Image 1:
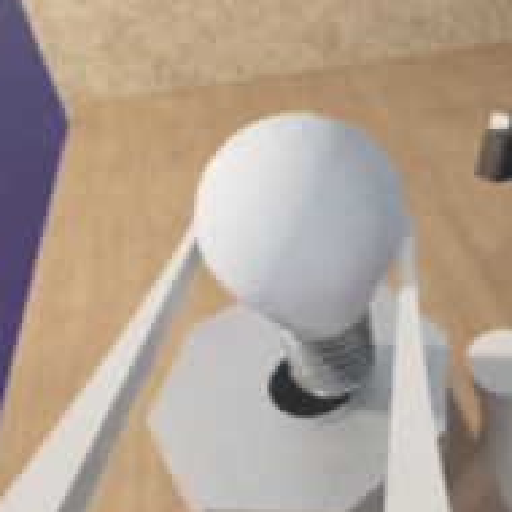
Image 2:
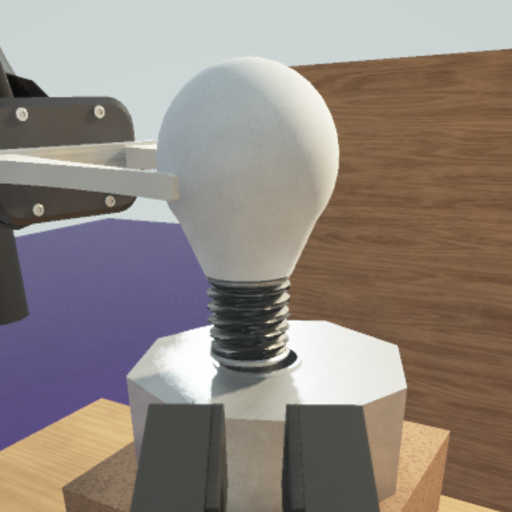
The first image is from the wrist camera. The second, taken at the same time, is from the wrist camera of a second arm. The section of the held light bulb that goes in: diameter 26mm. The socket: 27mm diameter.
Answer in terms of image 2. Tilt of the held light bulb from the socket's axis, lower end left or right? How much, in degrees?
1° left
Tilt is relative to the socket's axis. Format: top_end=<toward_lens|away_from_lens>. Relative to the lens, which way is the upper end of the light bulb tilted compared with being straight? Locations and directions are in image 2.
top_end=away_from_lens
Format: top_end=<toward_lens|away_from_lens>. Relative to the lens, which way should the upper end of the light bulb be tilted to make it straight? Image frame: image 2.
top_end=toward_lens
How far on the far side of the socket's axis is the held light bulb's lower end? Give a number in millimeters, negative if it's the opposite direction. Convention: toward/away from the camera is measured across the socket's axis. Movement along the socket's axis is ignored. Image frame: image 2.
-7
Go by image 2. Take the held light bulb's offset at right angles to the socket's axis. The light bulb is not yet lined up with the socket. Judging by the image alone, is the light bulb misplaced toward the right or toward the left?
Toward the left
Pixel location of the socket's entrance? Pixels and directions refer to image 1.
(313, 380)
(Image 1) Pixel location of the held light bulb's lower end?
(334, 362)
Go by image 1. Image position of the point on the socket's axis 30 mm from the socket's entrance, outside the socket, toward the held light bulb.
(300, 309)
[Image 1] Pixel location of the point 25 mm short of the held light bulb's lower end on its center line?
(322, 305)
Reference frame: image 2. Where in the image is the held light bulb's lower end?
(248, 354)
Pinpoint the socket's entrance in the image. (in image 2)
(256, 356)
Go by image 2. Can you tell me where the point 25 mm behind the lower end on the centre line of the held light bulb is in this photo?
(248, 275)
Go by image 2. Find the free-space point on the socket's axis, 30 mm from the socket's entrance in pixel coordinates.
(255, 265)
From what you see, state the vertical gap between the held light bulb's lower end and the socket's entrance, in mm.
3
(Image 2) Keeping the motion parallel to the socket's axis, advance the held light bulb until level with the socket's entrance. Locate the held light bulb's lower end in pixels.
(249, 364)
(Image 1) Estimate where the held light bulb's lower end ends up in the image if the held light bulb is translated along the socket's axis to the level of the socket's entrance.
(335, 370)
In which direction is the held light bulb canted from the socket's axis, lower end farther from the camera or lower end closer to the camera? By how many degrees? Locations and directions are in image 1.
1° farther
